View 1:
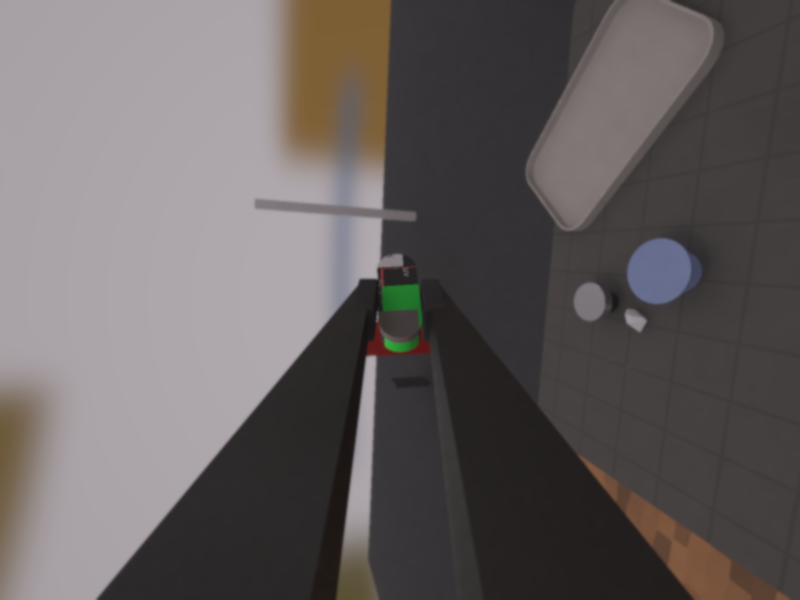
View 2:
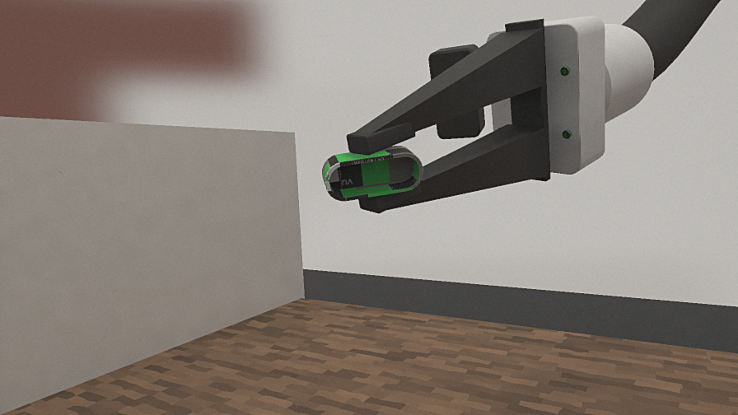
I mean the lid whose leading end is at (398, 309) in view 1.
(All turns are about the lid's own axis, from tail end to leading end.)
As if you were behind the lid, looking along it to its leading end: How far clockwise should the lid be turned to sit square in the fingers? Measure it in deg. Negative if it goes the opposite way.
4

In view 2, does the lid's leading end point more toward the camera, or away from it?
toward

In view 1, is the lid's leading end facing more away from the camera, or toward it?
away
